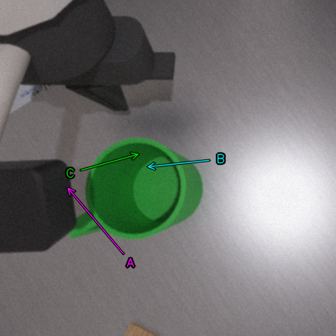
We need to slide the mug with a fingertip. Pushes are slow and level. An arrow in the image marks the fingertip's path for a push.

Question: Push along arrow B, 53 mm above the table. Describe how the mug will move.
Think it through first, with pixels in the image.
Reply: The push goes from (209, 160) to (148, 166).
In the image, it goes mostly left.
The center of mass is at (149, 192). Projected to the push's height, it's at (143, 192).
The push's line passes above the center of mass.
Pushing left, above the center of mass, turns it counterclockwise.
Answer: It slides, and turns counterclockwise by about 30° (seen from above).
